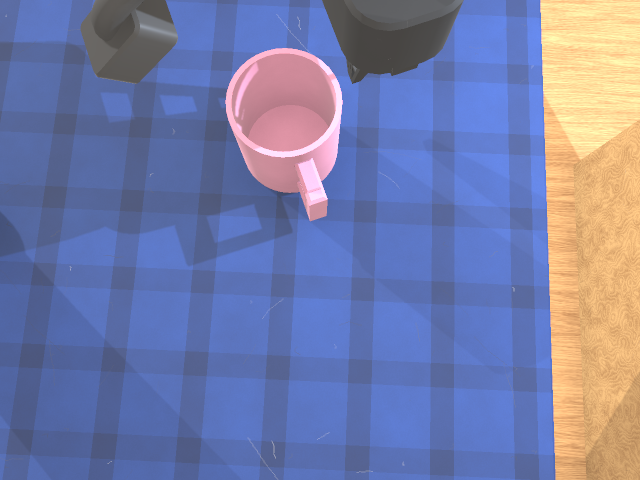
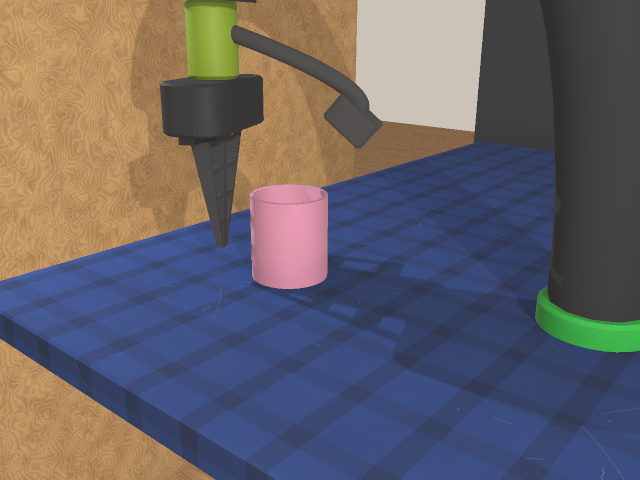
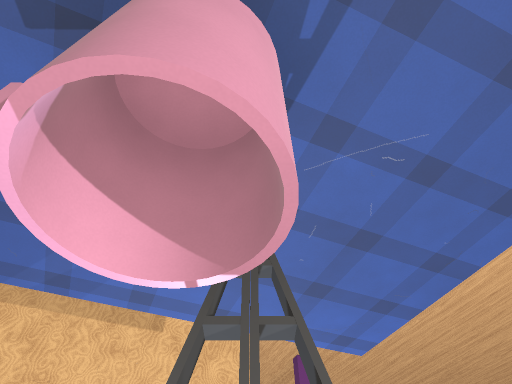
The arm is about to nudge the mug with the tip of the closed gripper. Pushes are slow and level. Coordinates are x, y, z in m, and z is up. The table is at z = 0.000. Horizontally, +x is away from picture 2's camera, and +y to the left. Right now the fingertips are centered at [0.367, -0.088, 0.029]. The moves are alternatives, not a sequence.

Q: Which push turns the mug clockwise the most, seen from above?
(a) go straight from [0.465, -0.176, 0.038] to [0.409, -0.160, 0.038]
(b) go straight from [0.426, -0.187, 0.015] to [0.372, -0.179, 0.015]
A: (b)
